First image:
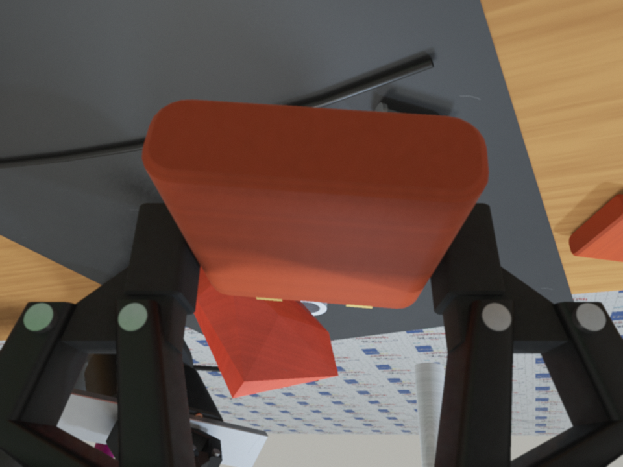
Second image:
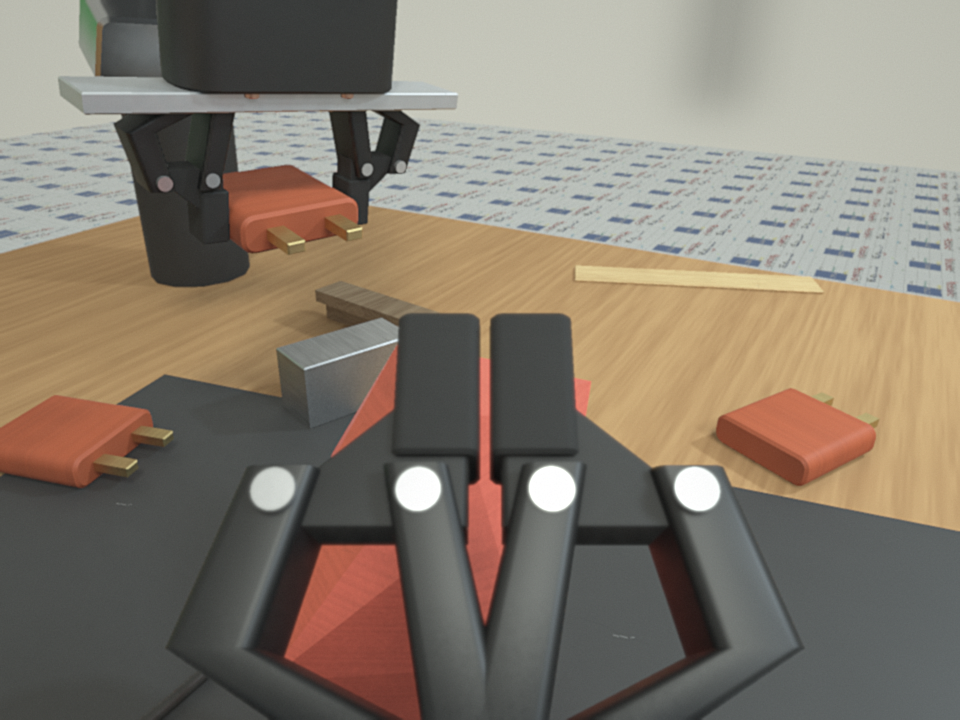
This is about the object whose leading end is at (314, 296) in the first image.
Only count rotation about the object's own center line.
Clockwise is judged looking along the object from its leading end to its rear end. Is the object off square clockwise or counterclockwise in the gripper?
counterclockwise
